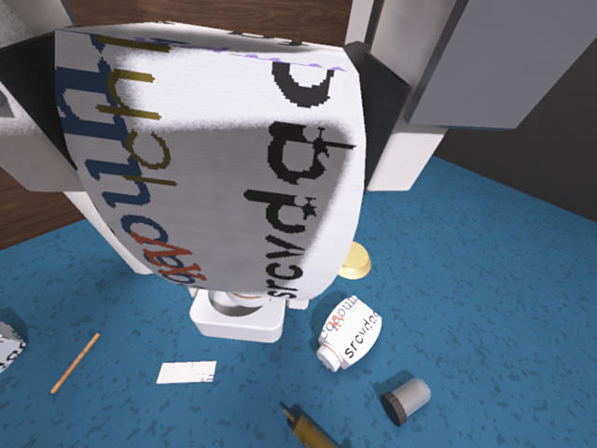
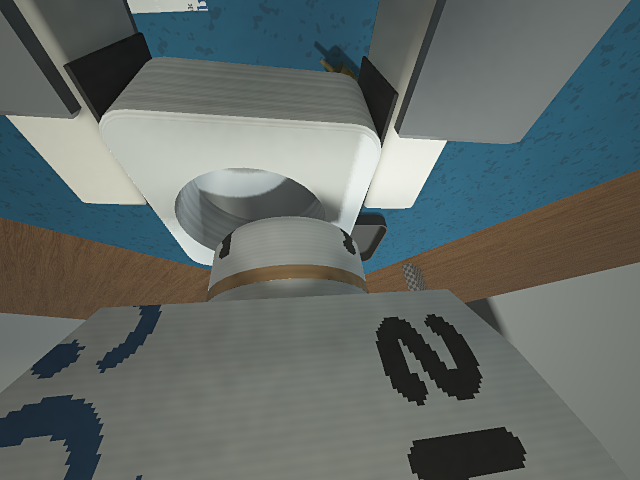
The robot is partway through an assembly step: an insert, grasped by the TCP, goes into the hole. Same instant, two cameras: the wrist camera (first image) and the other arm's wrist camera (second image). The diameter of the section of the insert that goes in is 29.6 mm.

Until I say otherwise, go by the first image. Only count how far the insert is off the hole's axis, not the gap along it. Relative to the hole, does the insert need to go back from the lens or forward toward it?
Back from the lens, 2.9 mm.
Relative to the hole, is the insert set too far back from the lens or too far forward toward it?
Too far forward toward the lens, 2.9 mm.
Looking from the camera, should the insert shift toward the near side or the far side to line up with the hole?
Far side
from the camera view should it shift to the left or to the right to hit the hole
to the left
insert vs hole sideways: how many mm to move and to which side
7.1 mm, left
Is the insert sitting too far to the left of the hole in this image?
No
